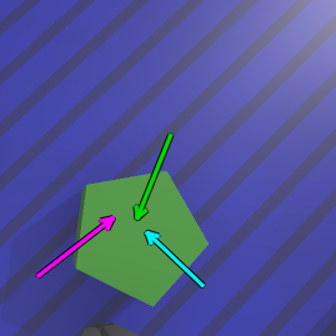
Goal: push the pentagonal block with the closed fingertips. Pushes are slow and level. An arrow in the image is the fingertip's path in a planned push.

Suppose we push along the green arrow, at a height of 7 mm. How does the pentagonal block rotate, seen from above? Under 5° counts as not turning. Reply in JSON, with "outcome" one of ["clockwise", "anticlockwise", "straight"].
{"outcome": "straight"}
